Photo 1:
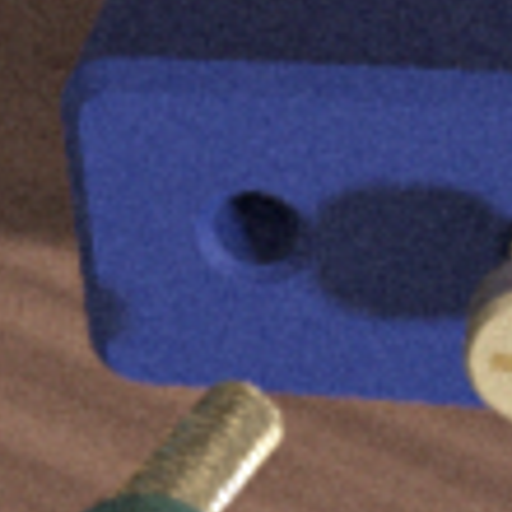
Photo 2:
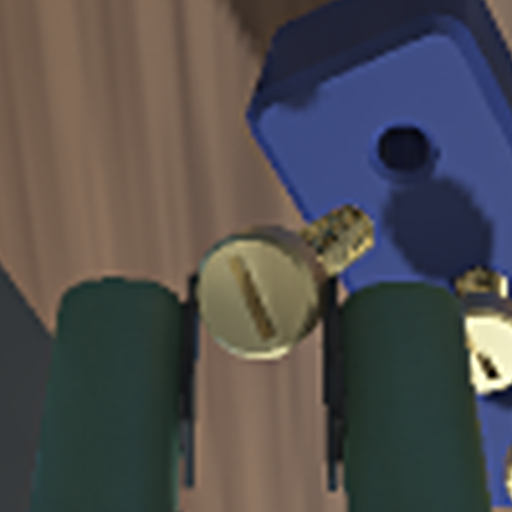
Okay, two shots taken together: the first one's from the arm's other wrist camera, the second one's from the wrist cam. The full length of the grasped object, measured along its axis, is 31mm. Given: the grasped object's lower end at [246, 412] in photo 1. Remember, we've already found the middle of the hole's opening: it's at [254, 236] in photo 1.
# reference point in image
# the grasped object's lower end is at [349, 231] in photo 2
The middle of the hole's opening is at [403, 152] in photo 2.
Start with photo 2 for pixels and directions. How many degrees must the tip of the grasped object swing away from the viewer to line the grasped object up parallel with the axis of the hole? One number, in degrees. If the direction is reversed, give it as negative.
-17.6
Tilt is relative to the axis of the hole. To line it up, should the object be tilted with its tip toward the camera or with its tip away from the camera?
Tilt it 17.6° with its tip toward the camera.
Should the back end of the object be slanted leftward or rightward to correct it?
It should be slanted rightward.
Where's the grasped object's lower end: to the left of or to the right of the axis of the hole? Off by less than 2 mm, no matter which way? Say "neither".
left
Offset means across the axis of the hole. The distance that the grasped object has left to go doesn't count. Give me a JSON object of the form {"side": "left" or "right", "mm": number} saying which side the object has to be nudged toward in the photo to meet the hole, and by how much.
{"side": "right", "mm": 4.8}
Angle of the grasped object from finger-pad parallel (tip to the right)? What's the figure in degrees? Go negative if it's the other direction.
+20.2
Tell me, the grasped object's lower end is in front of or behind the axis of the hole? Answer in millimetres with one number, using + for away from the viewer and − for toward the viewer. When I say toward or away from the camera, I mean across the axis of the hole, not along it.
+4.4
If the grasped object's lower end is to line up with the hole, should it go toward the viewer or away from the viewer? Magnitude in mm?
4.4 mm toward
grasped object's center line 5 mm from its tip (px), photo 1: [207, 456]
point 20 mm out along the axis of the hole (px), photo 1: [204, 414]
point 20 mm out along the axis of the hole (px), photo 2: [394, 241]
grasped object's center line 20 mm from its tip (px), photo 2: [292, 270]
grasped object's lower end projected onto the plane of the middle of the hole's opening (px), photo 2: [357, 181]
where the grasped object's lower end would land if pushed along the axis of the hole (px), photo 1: [272, 311]
